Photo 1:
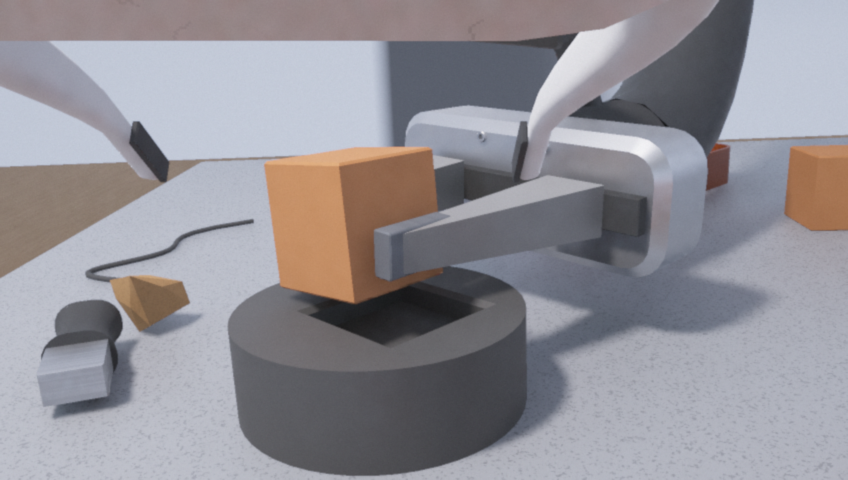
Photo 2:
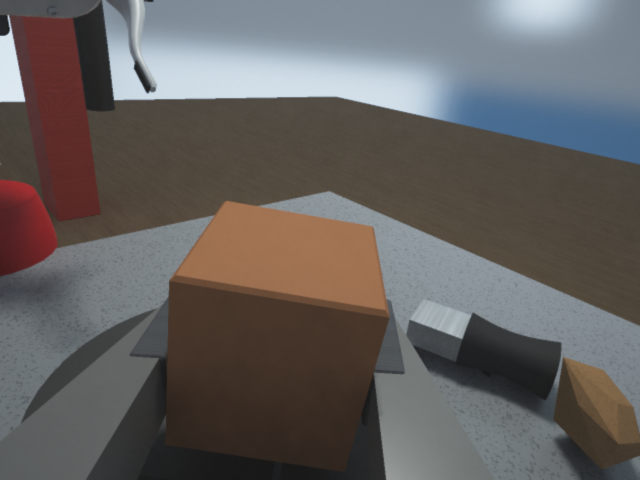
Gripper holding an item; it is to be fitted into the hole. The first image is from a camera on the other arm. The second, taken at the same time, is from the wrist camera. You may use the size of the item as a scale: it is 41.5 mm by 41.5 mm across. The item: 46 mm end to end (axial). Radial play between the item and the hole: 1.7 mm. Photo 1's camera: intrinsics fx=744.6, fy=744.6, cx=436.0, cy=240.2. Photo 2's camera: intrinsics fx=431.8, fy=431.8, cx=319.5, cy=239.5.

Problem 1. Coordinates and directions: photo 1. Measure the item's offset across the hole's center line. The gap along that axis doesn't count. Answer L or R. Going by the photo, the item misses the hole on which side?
L

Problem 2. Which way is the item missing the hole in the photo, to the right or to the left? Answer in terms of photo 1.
It's missing it to the left.

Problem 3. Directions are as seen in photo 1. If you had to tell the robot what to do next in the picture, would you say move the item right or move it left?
I'd say move it right.

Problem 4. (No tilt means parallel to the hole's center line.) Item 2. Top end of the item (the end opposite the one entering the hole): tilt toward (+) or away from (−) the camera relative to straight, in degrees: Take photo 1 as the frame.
-4°

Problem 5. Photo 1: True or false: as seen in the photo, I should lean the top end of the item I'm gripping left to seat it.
False

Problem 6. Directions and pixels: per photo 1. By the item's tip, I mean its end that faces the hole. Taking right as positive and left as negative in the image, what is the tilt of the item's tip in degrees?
3°

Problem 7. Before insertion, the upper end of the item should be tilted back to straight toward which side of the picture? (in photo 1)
Right

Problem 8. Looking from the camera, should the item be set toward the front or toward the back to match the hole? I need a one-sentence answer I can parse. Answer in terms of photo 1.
It should be set toward the front.

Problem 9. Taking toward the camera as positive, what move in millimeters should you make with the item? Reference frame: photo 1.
14.0 mm
